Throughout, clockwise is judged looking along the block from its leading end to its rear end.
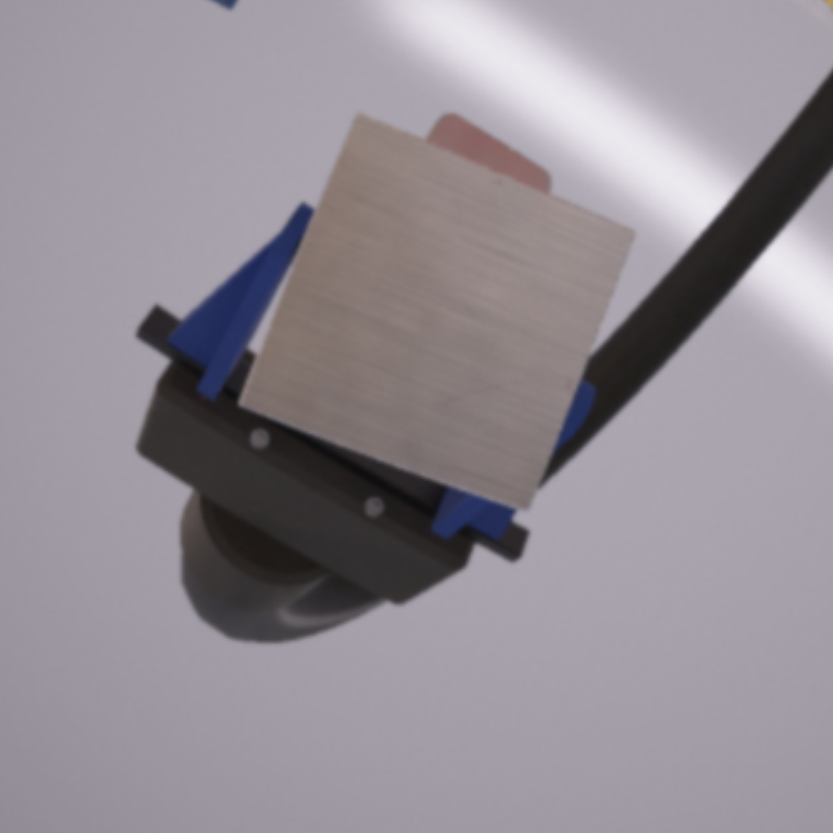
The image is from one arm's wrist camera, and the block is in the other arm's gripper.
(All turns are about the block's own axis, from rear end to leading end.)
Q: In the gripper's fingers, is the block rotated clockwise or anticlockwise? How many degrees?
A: Anticlockwise, 10°
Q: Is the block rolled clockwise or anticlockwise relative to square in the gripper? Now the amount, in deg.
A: Anticlockwise, 10°
